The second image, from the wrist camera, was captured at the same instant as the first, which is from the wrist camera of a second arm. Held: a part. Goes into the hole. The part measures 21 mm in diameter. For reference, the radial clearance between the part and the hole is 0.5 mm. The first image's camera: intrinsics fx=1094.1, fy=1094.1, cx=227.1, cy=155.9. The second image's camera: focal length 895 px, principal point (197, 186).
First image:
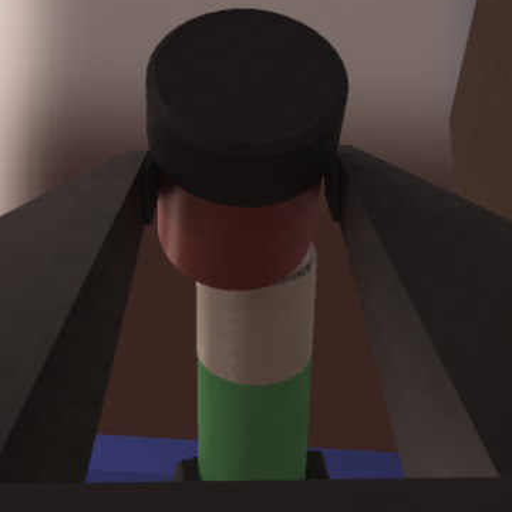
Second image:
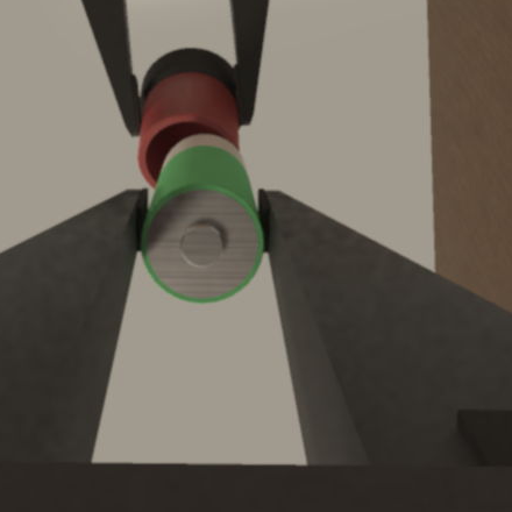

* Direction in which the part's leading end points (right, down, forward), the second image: [0.01, -0.18, 0.98]
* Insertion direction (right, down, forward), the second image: [0.01, -0.54, 0.84]
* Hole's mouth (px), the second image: (188, 159)
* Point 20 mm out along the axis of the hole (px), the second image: (186, 203)
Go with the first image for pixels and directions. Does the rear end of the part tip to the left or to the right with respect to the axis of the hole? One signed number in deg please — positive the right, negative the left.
4
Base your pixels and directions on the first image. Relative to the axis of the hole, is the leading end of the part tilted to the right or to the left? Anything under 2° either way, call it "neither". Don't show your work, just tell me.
Left
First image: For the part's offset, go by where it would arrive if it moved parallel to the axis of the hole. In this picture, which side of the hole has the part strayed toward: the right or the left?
It has strayed toward the right.
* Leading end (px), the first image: (256, 251)
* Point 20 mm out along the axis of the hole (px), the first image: (229, 291)
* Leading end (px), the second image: (204, 176)
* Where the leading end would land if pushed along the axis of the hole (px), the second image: (204, 160)
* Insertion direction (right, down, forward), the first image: [0.04, -0.64, -0.77]
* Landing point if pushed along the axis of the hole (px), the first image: (259, 225)
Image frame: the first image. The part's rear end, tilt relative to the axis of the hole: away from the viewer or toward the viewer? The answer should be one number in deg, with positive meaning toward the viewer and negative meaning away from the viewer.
22
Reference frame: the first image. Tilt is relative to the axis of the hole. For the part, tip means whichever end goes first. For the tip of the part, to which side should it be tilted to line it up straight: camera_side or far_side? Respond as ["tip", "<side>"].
["tip", "camera_side"]
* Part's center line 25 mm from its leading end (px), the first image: (254, 365)
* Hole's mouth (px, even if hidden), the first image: (235, 226)
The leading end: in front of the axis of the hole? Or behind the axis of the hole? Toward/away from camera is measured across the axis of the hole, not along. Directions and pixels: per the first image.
Behind
